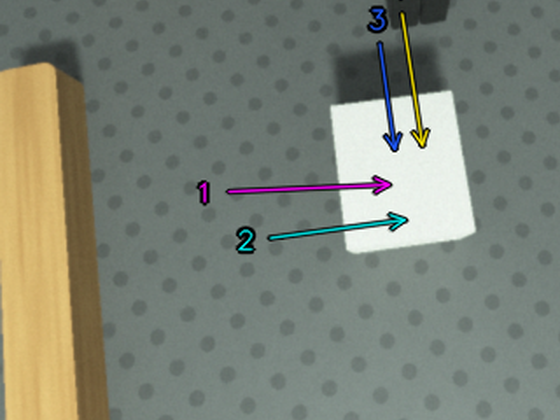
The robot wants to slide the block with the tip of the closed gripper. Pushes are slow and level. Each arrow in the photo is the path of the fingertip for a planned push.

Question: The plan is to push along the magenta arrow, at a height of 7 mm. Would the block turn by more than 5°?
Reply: No.
